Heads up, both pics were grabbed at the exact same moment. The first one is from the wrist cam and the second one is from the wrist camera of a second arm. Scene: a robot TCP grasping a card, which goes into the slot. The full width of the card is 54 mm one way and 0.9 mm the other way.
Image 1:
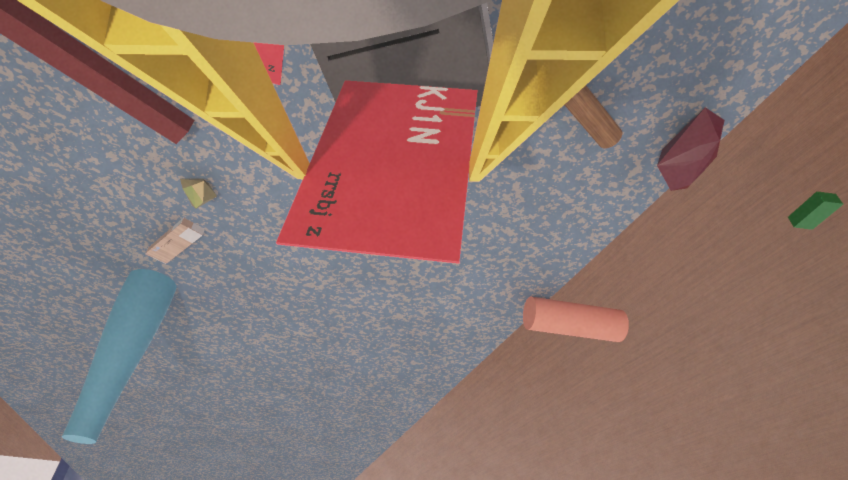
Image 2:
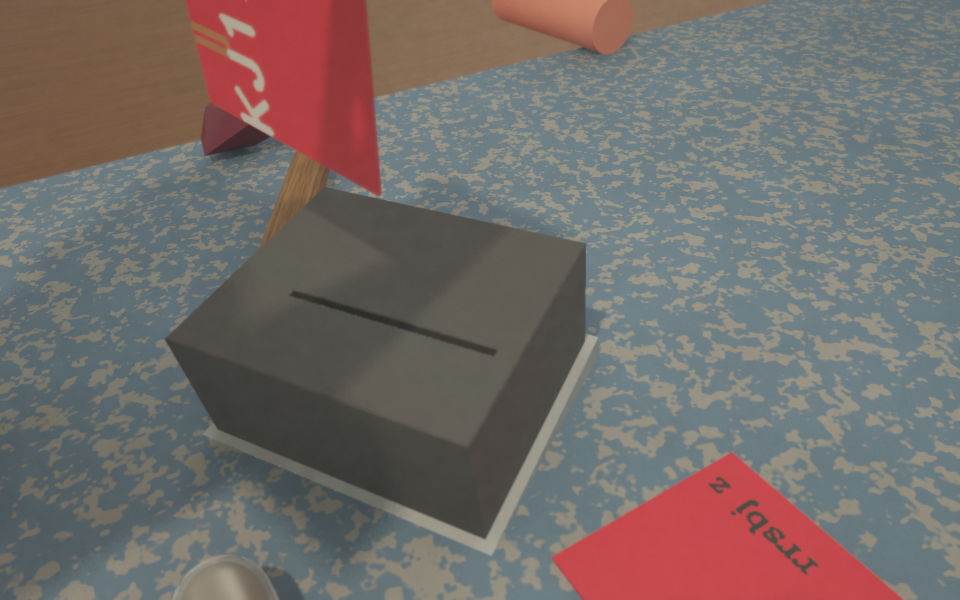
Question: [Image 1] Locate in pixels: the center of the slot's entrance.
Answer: [381, 45]

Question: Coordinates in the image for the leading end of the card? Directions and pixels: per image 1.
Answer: [410, 85]

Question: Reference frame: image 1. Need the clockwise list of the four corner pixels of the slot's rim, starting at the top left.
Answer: [327, 56], [437, 29], [438, 33], [329, 60]

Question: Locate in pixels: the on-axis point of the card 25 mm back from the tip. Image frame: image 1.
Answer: [400, 123]

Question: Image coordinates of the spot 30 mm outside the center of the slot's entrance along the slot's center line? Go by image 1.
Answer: [373, 74]

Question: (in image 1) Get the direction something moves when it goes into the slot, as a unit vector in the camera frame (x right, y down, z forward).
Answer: [0.06, -0.71, 0.71]

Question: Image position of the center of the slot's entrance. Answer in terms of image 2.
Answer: [386, 320]

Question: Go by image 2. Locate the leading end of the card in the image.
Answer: [288, 145]

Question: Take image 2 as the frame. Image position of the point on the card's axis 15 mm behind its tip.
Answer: [276, 73]

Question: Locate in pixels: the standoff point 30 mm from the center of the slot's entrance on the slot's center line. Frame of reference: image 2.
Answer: [358, 214]

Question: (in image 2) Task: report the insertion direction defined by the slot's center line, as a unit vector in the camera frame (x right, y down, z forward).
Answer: [0.10, 0.72, 0.68]

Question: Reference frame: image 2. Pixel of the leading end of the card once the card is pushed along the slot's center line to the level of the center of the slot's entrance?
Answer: [336, 293]

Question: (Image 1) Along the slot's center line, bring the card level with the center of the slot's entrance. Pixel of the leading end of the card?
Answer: [417, 44]

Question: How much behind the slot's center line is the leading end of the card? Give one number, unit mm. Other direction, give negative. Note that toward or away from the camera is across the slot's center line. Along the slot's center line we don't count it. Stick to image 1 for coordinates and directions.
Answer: -5.2

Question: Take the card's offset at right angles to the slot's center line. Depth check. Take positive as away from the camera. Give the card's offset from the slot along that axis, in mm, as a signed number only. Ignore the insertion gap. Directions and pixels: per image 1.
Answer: -5.2

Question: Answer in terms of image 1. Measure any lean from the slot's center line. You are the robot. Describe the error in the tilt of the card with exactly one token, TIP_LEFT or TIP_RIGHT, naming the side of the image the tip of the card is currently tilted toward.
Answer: TIP_RIGHT

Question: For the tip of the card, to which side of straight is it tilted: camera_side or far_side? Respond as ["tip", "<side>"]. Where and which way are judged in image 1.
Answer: ["tip", "camera_side"]

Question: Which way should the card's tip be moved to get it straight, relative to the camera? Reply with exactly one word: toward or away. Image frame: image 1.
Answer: away

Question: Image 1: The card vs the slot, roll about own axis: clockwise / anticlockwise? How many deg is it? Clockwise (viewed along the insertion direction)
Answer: Clockwise, 15.3°

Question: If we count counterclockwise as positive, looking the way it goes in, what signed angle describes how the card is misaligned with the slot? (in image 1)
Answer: -15.3°

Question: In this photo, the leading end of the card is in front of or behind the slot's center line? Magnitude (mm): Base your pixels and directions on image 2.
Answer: Behind, 13.9 mm

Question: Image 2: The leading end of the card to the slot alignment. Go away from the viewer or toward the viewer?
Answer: Toward
